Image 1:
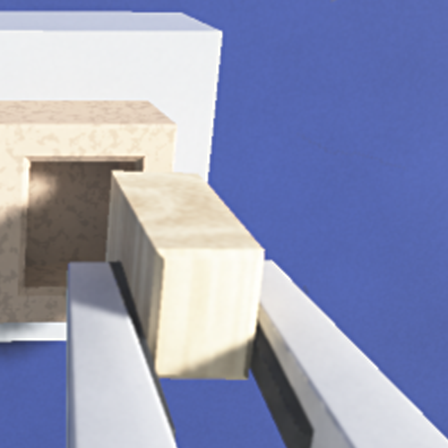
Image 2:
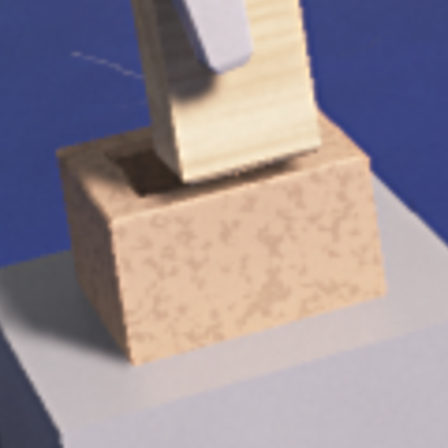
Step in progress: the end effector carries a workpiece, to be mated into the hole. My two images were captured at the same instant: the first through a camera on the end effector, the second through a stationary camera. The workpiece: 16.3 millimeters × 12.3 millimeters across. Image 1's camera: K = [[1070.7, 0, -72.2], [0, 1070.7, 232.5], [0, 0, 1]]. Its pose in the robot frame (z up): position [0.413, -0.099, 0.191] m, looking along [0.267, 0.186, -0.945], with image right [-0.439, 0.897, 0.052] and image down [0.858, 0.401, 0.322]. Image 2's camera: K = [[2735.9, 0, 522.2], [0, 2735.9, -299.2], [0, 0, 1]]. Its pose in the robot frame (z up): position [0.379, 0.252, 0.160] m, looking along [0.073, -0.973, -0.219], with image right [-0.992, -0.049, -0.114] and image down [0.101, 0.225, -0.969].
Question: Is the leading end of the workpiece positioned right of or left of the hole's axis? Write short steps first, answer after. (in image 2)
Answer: Tip at (239, 156), hole at (208, 151)
Gap along the axis ≈ 2.2 mm
Pushed straight in, it lands at (241, 174)
Its miss has a component of 29.5 px right
Scale that way ≈ 8.64 px/mm
Offset = 29.5 / 8.64 = 3.4 mm
Answer: right

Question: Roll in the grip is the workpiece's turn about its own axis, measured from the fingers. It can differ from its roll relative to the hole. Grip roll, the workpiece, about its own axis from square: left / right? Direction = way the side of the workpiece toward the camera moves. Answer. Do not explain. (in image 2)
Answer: left

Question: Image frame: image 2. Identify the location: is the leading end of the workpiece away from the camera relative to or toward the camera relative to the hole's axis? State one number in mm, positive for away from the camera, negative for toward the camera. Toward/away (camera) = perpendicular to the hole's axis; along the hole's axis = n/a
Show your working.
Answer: Image 2: tip at (239, 156), hole at (208, 151)
Image 1: tip at (149, 224), hole at (80, 227)
Let g be the gap along the axis, d the offset away from image 2's camera, and s the offset to the right in image 2
s ≈ 3.4 mm
In image 2 it looks -1.2 mm out along the axis: 0.93 g + 0.36 d = -1.2
In image 1 it looks 4.6 mm out along the axis: 0.37 g - 0.66 d - 0.66 s = 4.6
Solving: g = 2.2 mm, d = -9.1 mm
Answer: -9.1

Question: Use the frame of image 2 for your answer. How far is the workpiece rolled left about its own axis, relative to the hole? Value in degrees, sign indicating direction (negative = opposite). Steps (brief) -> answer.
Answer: Across its tip, its midline runs from (179, 172) to (298, 141)
Matched to the hole, that would run from (179, 172) to (298, 141)
So it's rolled about 0°
Answer: 0

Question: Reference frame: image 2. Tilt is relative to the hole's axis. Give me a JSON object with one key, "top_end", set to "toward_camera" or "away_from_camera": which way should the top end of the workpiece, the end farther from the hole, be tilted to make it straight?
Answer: {"top_end": "toward_camera"}

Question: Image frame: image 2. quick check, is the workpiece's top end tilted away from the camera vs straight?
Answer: yes

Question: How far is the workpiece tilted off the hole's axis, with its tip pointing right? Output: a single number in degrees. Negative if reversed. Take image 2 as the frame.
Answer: 1
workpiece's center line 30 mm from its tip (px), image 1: (195, 303)
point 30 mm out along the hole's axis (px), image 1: (126, 305)
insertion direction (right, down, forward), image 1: [-0.05, -0.32, 0.95]
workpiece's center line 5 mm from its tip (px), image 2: (232, 115)
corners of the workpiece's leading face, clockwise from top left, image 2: (167, 160), (285, 130), (312, 152), (190, 184)
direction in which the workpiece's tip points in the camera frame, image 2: [0.14, 0.98, 0.16]
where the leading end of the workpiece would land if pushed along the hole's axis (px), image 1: (145, 219)

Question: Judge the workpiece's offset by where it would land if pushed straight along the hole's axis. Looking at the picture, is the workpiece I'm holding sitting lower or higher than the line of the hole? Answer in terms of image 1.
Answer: higher

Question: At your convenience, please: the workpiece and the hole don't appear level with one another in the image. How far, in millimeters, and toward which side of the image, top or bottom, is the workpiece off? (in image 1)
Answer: Toward the top, 1.1 mm

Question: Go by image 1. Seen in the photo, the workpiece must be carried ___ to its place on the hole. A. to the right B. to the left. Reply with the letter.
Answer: B

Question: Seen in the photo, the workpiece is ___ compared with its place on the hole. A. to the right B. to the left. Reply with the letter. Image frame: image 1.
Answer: A
